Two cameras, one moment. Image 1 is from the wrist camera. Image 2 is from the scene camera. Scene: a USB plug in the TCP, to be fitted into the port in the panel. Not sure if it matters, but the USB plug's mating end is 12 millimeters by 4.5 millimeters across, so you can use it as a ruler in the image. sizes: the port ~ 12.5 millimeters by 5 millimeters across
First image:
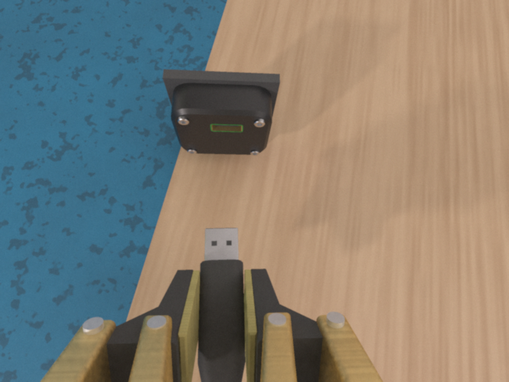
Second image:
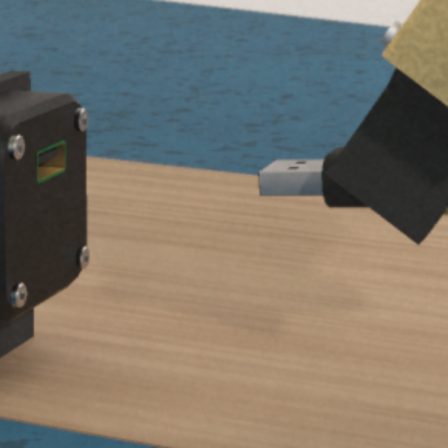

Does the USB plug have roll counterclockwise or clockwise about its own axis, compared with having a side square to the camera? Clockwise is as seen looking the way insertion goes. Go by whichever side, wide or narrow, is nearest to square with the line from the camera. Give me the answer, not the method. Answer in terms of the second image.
Counterclockwise
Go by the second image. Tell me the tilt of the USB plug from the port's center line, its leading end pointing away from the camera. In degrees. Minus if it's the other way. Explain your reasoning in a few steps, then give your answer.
Leading end at [267, 178]
10 mm back along its center line: [320, 177]
If it were straight, that would be at [320, 181]
The difference has a component of 0.2 px farther from the camera
At about 1.49 px/mm, that's 0.2 / 1.49 = 0.1 mm
Its back end leans asin(0.1 / 10) = 1° that way, so its leading end points closer to the camera
Answer: -1
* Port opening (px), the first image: [226, 128]
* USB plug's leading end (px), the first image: [221, 229]
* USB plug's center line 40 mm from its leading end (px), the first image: [221, 349]
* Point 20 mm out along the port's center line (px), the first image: [225, 172]
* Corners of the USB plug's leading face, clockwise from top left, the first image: [205, 228], [237, 227], [237, 230], [206, 231]
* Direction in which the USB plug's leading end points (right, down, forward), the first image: [-0.04, -0.92, 0.38]
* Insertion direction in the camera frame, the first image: [-0.01, -0.95, 0.32]
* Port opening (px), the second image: [51, 161]
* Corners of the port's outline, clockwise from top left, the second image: [37, 154], [64, 142], [64, 168], [38, 181]
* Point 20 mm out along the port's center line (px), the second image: [151, 167]
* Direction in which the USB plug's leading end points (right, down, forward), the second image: [-0.97, 0.02, 0.23]
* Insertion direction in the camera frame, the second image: [-0.97, -0.05, 0.25]
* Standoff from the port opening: 42.7 mm
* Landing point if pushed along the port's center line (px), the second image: [49, 164]
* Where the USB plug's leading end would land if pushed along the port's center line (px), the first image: [224, 128]
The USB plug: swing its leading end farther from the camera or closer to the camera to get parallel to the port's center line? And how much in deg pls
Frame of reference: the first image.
Closer, 4°
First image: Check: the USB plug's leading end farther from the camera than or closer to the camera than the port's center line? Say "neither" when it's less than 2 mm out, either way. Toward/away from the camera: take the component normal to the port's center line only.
neither
